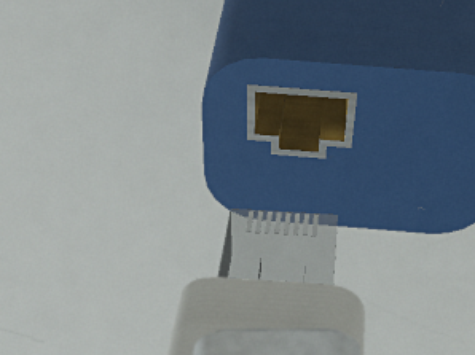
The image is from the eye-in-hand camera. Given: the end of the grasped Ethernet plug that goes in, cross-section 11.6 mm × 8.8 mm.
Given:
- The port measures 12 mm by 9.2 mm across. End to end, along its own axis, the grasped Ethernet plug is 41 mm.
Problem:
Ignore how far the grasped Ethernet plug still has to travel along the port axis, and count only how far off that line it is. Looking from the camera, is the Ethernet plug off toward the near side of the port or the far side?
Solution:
Near side
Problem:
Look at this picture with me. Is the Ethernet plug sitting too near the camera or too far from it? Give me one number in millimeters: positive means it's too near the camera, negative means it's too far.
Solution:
+3.7 mm
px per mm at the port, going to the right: 7.7
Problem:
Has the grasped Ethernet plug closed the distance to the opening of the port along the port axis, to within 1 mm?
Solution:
no
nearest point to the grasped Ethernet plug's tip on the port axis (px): (284, 256)
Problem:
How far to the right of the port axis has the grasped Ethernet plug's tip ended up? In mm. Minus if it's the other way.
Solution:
-0.4
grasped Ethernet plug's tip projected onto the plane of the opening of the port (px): (300, 93)
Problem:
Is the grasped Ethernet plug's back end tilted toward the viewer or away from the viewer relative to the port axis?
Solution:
toward
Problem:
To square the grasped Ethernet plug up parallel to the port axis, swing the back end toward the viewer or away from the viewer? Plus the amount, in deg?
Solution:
4.9 degrees away
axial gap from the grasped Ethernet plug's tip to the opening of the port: 25.3 mm
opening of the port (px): (300, 116)
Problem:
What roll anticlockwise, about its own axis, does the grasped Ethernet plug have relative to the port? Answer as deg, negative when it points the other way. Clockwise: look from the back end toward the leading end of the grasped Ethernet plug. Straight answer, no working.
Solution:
1.7
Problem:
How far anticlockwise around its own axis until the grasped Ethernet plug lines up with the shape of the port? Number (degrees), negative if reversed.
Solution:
-1.7
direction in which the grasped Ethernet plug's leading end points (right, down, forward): [0.08, -0.68, 0.73]
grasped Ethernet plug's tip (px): (283, 233)
